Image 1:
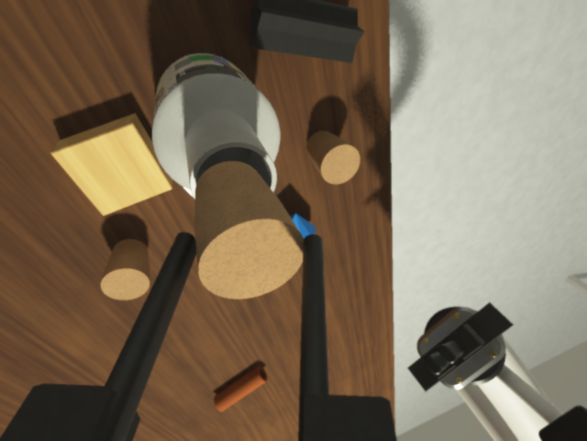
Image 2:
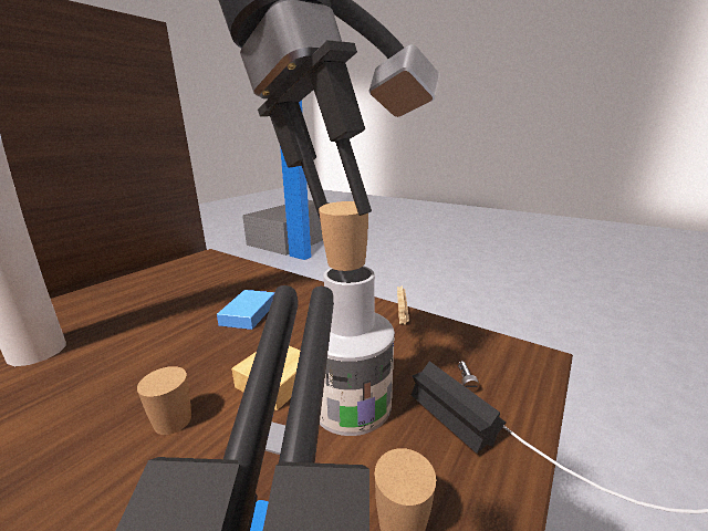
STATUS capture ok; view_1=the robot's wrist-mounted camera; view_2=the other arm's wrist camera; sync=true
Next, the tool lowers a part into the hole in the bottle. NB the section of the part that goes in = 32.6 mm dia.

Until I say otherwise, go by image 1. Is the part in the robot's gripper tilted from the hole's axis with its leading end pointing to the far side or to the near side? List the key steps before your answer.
If it were straight, the part would be seen about 31° from end-on
It's seen about 34° from end-on
Its tail end leans 34 - 31 = 3° to the far side, so its leading end points to the near side
=> Near side
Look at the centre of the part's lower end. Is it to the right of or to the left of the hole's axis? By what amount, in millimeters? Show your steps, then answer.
Leading end at x=230, y=191, hole at x=235, y=183
Gap along the axis ≈ 7.7 mm
Pushed straight in, it lands at x=227, y=182
Its miss has a component of 7.5 px left
Scale that way ≈ 2.32 px/mm
Offset = 7.5 / 2.32 = 3.2 mm
=> 3.2 mm left
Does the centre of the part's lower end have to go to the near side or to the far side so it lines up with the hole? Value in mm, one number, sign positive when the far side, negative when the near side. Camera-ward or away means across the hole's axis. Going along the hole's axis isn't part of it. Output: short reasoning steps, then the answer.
Image 1: leading end at x=230, y=191, hole at x=235, y=183
Image 2: leading end at x=346, y=262, hole at x=349, y=273
Let g be the gap along the axis, d the offset away from image 1's camera, and s the offset to the right in image 1
s ≈ -3.3 mm
In image 1 it looks 2.6 mm out along the axis: 0.49 g + 0.87 d + 0.02 s = 2.6
In image 2 it looks 8.3 mm out along the axis: 0.92 g - 0.31 d - 0.24 s = 8.3
Solving: g = 7.7 mm, d = -1.3 mm
=> 1.3
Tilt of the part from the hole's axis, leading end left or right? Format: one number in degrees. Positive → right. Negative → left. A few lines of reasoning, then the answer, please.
Leading end at x=230, y=191
30 mm back along its center line: x=246, y=238
If it were straight, that would be at x=243, y=234
The difference has a component of 1.2 px right
At about 2.96 px/mm, that's 1.2 / 2.96 = 0.4 mm
Its tail end leans asin(0.4 / 30) = 1° that way, so its leading end points left
=> -1
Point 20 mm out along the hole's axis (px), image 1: x=244, y=207
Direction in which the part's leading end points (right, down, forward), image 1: [-0.34, -0.59, 0.73]
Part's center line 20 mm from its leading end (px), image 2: x=345, y=237
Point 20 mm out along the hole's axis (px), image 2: x=348, y=248
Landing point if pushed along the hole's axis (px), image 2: x=346, y=272
